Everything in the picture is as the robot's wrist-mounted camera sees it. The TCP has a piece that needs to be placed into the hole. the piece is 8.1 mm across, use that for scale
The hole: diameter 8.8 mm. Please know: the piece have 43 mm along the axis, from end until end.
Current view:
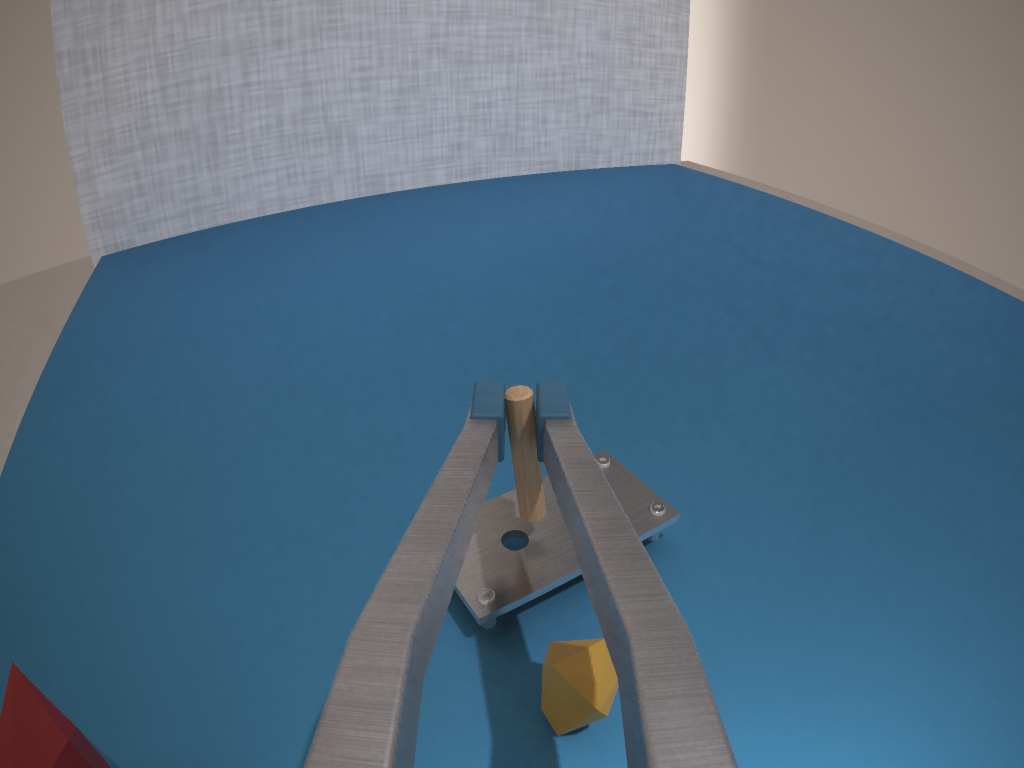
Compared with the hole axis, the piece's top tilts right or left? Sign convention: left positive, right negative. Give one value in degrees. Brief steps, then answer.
Leading end at (533, 515)
30 mm back along its center line: (523, 433)
If it were straight, that would be at (534, 438)
The difference has a component of 11.4 px left
At about 3.59 px/mm, that's 11.4 / 3.59 = 3.2 mm
Its top leans asin(3.2 / 30) = 6° that way, so its leading end points right
Final answer: 6

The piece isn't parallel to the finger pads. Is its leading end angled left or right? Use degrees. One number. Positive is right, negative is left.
6

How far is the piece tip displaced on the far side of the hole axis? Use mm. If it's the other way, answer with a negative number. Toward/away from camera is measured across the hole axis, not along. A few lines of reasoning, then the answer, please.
Leading end at (533, 515), hole at (515, 540)
Gap along the axis ≈ 7.9 mm
Pushed straight in, it lands at (532, 532)
Its miss has a component of 7.5 px away from the camera
Scale that way ≈ 2.3 px/mm
Offset = 7.5 / 2.3 = 3.3 mm
Final answer: 3.3

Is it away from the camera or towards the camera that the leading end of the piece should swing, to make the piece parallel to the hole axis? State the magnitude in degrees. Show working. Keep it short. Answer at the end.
If it were straight, the piece would be seen about 45° from end-on
It's seen about 50° from end-on
Its top leans 50 - 45 = 5° away from the camera, so its leading end points towards the camera
Final answer: 5° away

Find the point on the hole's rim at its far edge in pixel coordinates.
(515, 530)

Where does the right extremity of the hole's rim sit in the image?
(529, 540)

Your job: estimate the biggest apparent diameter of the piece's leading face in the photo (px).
22

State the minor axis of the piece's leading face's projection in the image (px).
14

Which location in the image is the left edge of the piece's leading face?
(522, 516)

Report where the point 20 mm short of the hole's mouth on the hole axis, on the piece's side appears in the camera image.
(514, 493)

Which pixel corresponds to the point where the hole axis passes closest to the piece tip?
(514, 522)
